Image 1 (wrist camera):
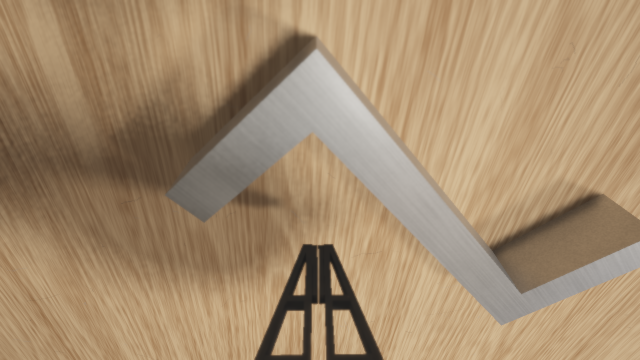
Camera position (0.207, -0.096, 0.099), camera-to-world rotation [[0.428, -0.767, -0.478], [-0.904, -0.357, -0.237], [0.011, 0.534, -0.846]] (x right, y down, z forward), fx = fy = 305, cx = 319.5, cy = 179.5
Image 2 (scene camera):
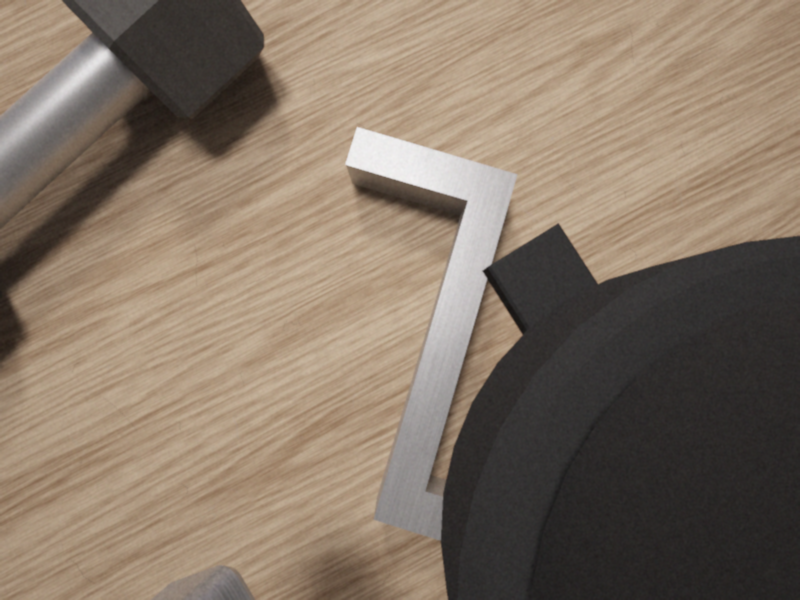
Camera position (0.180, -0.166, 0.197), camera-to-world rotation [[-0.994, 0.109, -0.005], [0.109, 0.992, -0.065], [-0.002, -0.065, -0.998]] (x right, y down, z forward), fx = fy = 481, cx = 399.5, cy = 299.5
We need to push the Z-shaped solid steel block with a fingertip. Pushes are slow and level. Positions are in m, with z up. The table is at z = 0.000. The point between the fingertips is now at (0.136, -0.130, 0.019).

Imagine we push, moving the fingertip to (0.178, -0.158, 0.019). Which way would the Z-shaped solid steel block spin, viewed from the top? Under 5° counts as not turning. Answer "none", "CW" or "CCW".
CW
